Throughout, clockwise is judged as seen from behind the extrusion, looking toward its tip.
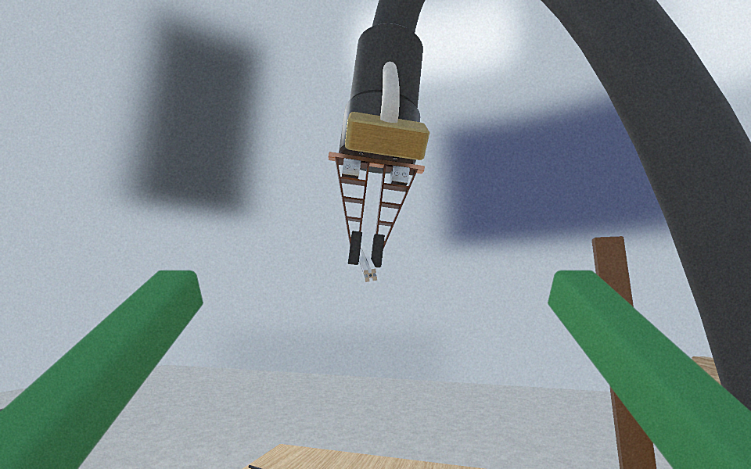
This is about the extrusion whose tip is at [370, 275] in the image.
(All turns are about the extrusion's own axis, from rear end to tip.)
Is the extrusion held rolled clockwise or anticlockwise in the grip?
clockwise

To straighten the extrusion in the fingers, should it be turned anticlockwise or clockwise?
anticlockwise
